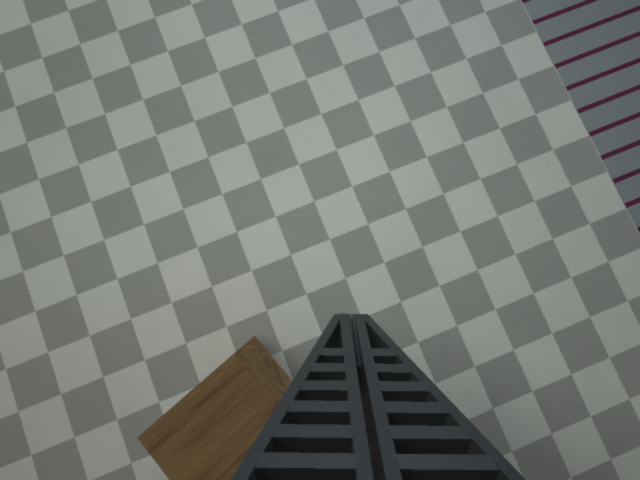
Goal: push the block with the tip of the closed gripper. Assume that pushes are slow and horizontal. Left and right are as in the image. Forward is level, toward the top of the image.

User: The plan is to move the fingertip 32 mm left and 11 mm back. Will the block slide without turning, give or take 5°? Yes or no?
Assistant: No

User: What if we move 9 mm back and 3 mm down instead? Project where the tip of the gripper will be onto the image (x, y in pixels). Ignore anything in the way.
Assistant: (349, 355)

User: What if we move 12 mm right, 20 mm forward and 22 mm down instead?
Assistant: (377, 261)
